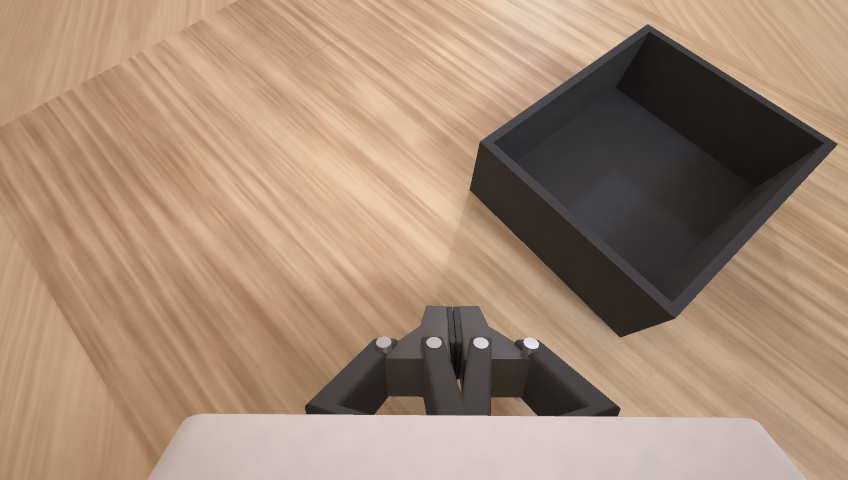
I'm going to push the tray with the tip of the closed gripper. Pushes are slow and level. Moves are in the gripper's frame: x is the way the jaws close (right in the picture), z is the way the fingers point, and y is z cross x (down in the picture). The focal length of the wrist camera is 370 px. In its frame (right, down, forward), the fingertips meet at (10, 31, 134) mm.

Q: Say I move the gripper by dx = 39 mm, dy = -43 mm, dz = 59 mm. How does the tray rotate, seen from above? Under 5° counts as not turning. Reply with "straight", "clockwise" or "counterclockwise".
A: clockwise

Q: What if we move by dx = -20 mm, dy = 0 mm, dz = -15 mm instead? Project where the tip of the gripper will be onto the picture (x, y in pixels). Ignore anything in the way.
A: (392, 355)
